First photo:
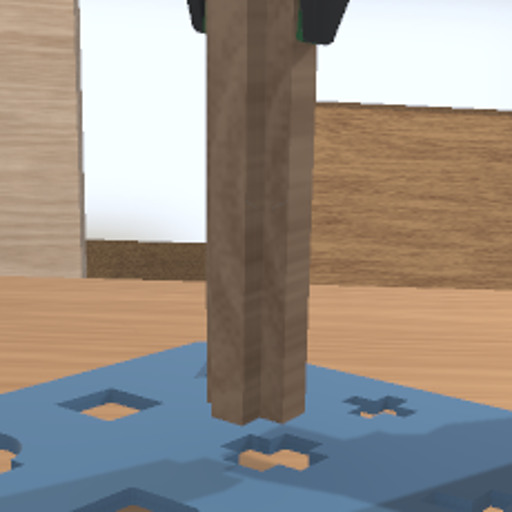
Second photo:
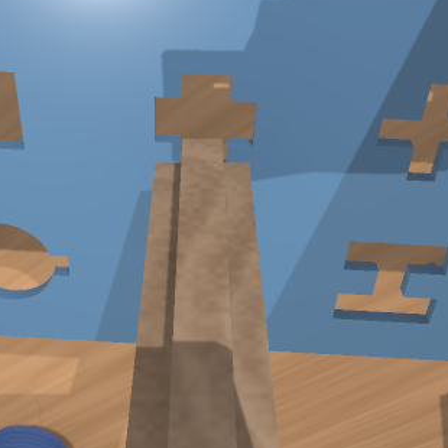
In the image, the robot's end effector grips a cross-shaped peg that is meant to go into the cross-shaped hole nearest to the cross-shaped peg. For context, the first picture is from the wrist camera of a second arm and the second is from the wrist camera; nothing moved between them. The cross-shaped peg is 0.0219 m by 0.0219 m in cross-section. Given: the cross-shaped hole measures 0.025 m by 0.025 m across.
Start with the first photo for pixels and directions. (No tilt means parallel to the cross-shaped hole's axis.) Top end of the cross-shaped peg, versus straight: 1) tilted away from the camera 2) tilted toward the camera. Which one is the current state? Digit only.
2
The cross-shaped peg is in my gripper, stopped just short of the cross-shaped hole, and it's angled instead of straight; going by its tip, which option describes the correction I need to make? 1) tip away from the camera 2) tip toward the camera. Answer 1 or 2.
2
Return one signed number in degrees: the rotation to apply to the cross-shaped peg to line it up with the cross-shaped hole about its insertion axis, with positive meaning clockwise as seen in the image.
2
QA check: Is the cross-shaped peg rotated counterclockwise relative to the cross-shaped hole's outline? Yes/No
Yes
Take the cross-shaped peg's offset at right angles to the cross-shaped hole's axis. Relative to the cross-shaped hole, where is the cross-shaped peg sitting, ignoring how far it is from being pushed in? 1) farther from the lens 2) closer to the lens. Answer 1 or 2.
2
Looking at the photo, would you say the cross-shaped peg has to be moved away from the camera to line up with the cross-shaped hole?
Yes
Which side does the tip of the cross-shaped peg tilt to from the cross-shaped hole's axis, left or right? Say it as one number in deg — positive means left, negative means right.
0
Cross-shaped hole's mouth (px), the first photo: [274, 451]
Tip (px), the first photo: [255, 407]
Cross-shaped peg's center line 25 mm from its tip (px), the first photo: [257, 305]
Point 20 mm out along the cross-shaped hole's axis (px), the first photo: [276, 373]
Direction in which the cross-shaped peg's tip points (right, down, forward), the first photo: [-0.05, 0.93, 0.37]
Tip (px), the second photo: [202, 178]
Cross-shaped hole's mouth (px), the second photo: [204, 122]
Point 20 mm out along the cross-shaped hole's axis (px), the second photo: [202, 162]
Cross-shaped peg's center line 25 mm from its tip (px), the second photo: [202, 246]
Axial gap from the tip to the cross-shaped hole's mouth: 13.4 mm
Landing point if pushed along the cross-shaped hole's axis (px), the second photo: [204, 151]
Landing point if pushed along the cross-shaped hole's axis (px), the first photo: [254, 460]
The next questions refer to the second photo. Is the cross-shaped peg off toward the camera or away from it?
away
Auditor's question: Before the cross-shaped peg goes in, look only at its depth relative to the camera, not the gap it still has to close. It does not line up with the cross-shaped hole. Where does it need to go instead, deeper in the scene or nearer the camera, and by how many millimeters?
Nearer the camera, 8.1 mm
